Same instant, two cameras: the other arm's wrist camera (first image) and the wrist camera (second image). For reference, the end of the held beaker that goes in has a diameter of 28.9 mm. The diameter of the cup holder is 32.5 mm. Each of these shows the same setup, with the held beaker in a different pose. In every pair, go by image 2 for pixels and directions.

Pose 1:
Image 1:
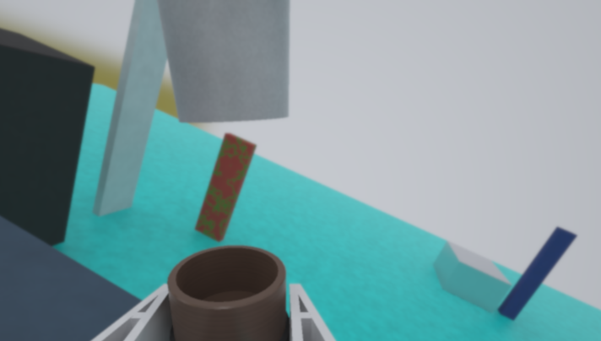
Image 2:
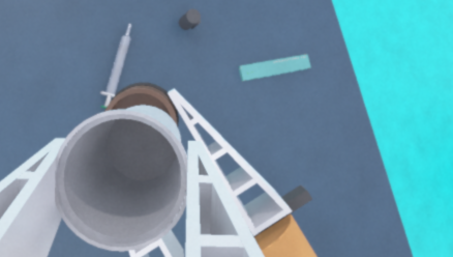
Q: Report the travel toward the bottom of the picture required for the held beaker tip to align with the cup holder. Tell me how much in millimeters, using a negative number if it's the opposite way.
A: 0.9

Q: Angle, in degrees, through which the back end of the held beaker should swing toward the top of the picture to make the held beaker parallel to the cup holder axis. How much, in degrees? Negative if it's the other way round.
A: 0

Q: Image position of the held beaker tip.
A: x=142, y=143

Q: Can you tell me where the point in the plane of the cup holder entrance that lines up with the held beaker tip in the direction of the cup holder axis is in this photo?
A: x=149, y=123

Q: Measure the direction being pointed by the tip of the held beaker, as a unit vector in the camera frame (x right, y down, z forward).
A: [0.01, 0.03, 1.00]

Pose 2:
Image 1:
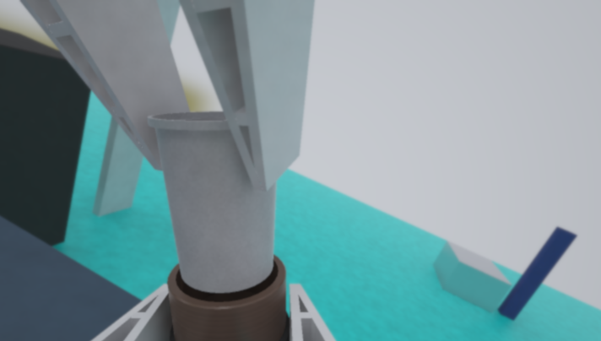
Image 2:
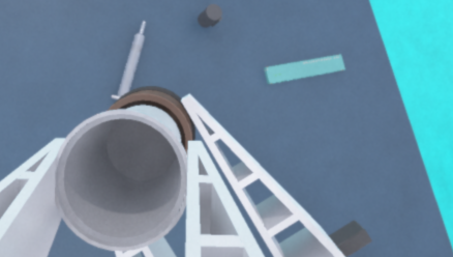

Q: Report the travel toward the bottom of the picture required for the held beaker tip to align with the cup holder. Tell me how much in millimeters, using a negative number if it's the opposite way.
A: 0.0

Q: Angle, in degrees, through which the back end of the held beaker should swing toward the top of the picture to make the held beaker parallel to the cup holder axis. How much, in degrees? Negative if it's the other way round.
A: 0

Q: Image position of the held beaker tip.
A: x=142, y=143

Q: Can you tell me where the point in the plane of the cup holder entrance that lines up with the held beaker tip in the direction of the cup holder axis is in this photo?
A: x=143, y=142

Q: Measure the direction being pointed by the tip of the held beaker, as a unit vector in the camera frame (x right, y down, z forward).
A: [0.01, 0.03, 1.00]
